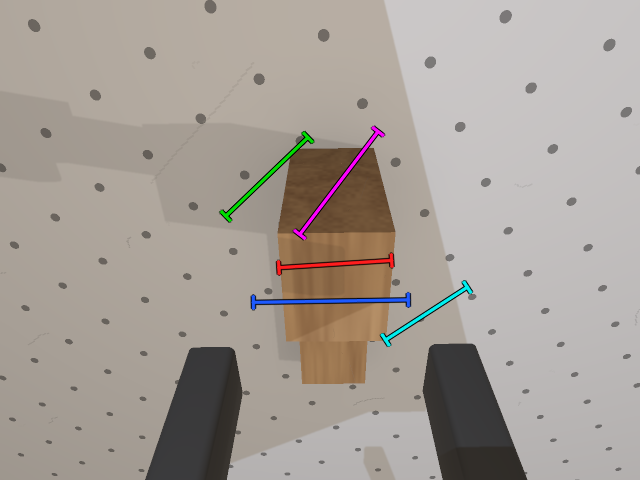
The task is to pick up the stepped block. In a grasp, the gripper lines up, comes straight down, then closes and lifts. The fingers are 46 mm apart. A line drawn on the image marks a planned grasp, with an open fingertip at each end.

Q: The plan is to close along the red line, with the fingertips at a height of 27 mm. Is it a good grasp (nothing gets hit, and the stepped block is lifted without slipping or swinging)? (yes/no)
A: yes
